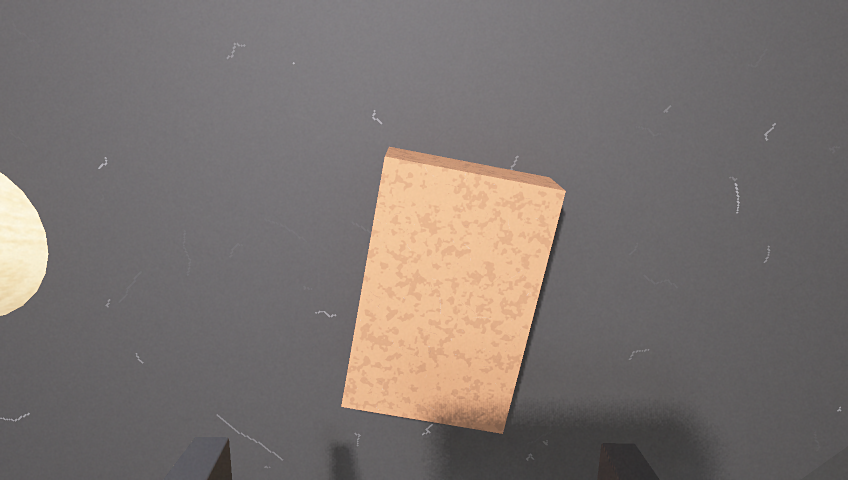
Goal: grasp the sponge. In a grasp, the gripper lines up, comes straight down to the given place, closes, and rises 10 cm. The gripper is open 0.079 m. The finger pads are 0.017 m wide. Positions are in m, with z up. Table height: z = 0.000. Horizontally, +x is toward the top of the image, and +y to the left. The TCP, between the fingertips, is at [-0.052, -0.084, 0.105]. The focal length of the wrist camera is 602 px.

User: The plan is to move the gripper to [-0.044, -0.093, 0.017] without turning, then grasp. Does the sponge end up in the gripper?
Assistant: Yes.
